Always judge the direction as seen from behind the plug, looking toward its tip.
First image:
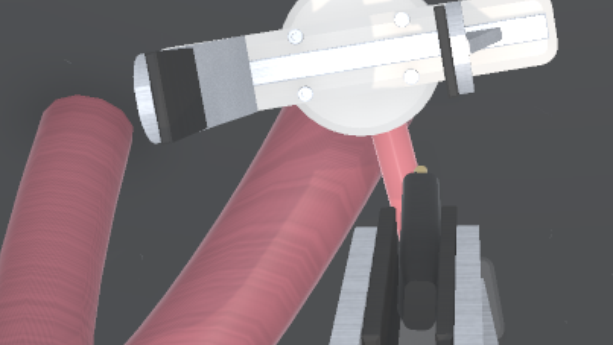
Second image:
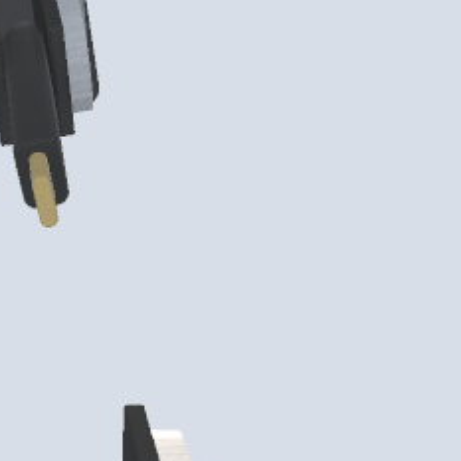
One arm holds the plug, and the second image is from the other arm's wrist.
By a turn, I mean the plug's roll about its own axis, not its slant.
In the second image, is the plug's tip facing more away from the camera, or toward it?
Toward
